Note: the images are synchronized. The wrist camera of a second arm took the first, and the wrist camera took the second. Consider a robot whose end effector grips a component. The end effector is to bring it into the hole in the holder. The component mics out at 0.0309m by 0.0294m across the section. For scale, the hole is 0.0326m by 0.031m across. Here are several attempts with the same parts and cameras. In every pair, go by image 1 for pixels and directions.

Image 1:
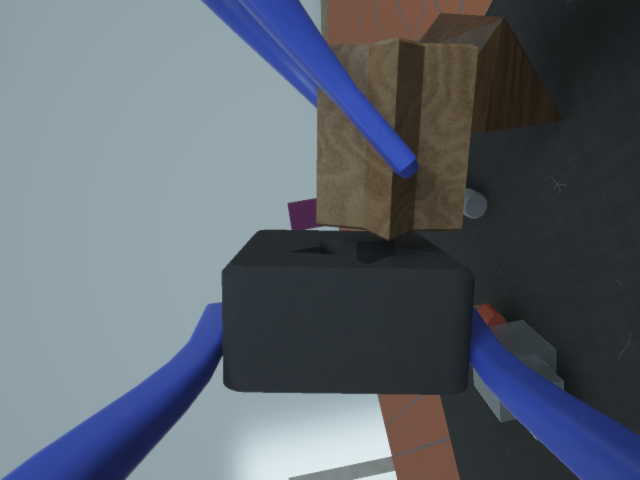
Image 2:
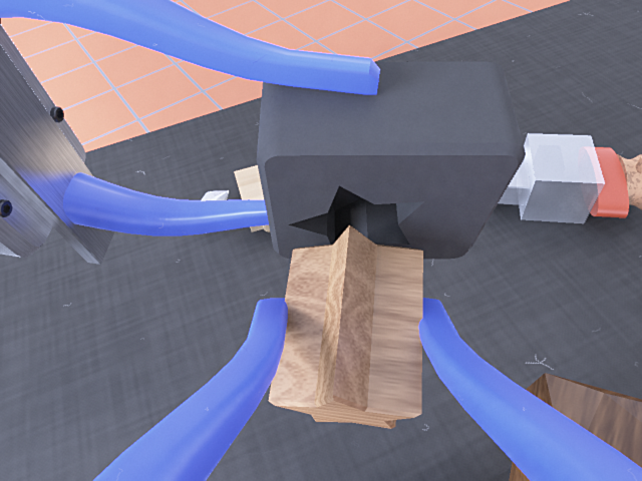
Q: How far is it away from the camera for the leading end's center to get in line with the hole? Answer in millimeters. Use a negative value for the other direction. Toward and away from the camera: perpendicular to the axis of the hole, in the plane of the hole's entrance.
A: -0.9

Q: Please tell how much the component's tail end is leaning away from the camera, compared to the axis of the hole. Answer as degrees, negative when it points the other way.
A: -6.6

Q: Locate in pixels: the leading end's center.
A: (387, 223)

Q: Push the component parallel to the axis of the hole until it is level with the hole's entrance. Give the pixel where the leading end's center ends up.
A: (386, 249)

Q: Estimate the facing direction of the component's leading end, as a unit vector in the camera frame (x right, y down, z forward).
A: [-0.01, 0.97, 0.26]

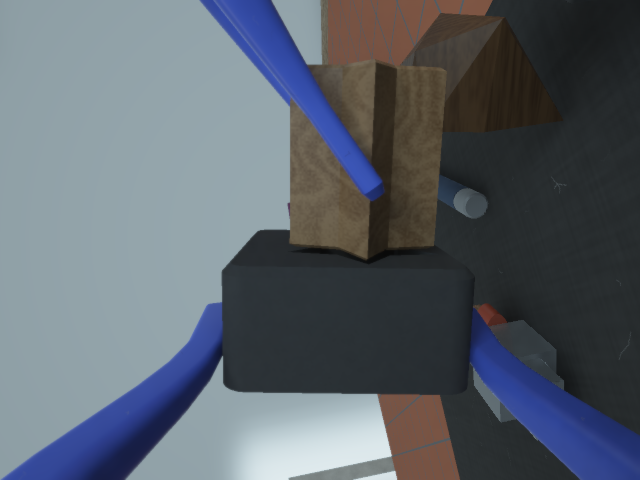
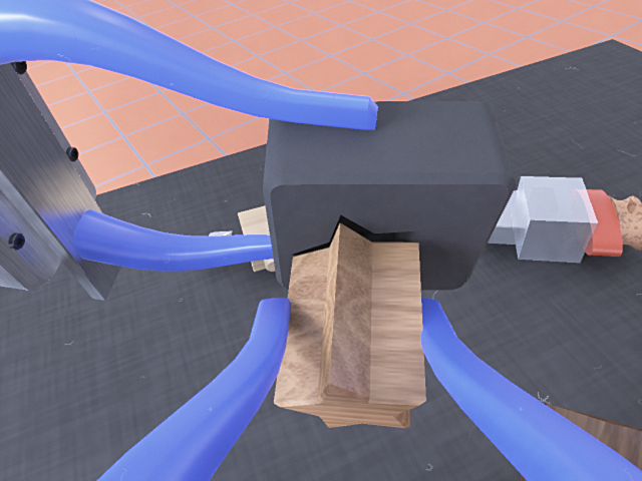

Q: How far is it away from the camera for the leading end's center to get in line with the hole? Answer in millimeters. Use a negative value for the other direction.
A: 0.4

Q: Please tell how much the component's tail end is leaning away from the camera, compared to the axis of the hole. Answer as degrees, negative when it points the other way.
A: -4.5

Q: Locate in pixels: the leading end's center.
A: (359, 242)

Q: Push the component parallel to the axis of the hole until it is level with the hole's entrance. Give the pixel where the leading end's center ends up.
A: (359, 249)

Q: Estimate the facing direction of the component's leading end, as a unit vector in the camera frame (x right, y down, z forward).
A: [-0.02, 0.97, 0.23]
